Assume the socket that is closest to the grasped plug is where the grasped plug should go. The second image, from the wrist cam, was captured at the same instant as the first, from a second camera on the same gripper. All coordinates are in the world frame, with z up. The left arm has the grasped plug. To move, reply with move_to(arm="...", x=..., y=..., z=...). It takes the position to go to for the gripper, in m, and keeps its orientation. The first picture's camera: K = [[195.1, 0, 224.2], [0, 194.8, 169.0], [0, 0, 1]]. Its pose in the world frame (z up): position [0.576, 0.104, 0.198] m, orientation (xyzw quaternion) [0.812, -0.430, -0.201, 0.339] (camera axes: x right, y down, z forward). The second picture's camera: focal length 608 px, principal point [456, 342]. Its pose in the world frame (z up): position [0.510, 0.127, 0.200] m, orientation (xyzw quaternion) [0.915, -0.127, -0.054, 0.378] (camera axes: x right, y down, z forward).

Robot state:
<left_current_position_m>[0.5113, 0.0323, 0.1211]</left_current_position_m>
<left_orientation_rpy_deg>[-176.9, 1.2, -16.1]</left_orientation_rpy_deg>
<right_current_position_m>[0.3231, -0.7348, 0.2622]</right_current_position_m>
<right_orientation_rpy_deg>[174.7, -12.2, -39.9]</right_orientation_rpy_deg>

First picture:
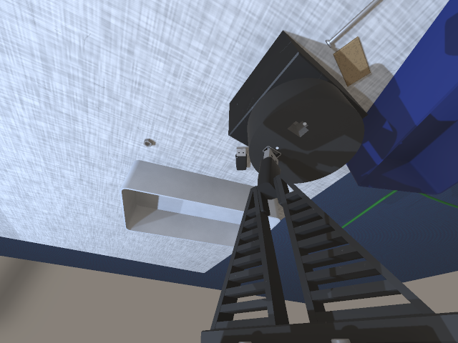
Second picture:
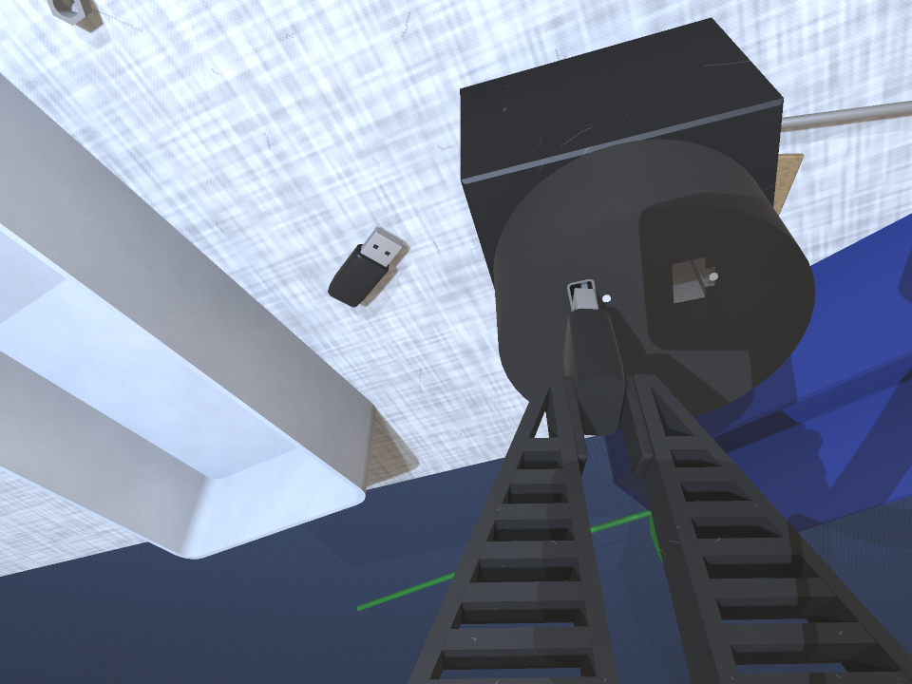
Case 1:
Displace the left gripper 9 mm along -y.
move_to(arm="left", x=0.5113, y=0.0233, z=0.1211)

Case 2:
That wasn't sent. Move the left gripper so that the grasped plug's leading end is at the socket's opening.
move_to(arm="left", x=0.5123, y=0.0323, z=0.1187)
